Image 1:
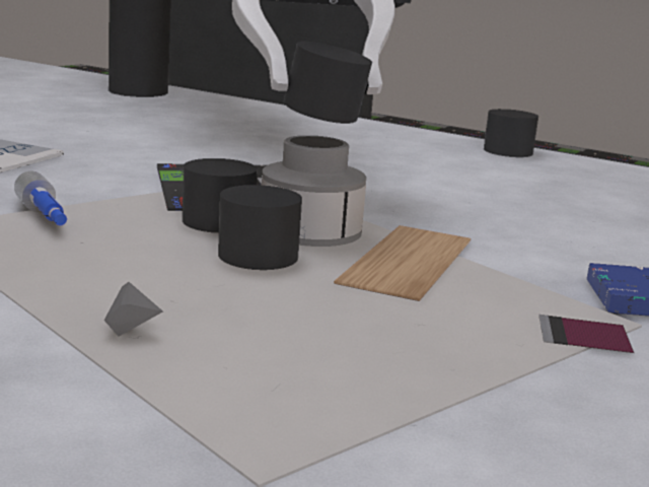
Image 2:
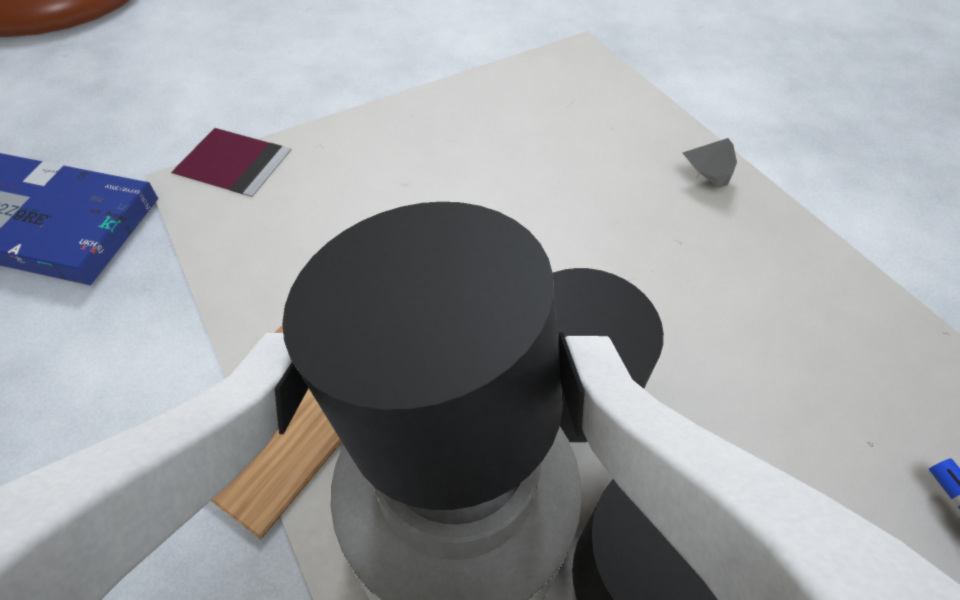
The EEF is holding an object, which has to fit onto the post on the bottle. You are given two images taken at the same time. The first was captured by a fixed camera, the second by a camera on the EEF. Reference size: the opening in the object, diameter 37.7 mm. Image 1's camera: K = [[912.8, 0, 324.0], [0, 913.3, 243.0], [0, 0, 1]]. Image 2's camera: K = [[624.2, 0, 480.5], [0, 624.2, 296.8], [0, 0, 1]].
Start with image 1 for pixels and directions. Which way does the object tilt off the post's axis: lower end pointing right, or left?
Left

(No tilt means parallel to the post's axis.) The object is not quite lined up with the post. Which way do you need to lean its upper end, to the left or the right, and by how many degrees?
To the left, 10°

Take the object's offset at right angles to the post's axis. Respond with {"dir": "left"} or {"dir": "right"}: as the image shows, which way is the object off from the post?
{"dir": "right"}

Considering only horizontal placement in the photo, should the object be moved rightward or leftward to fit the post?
It should be moved leftward.

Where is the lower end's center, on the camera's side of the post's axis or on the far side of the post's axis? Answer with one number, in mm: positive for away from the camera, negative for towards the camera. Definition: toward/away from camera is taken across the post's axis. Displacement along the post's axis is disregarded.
-2.0

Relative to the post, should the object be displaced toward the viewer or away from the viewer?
Away from the viewer

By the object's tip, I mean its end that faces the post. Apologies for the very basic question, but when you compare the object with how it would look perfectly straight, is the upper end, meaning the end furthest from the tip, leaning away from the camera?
No

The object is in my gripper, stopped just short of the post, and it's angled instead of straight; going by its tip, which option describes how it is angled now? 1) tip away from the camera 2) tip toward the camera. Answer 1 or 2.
1
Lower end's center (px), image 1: x=320, y=110
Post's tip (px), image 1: x=316, y=141
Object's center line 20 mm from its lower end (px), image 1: x=329, y=74
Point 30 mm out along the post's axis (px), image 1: x=320, y=86
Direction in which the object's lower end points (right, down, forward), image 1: [-0.24, 0.90, 0.36]
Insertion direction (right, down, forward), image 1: [-0.07, 0.95, 0.31]
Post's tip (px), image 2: x=455, y=452
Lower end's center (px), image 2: x=452, y=404
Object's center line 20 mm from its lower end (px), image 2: x=432, y=339
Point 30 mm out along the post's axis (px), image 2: x=453, y=382
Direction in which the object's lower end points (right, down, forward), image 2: [0.14, 0.66, 0.74]
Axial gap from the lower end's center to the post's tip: 17.4 mm
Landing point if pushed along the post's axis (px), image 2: x=454, y=442
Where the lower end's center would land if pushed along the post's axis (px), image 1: x=318, y=142

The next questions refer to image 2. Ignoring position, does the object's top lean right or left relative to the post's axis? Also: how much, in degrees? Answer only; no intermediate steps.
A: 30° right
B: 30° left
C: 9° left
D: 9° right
C

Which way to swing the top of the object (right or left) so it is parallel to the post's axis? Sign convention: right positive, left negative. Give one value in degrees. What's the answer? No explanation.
9
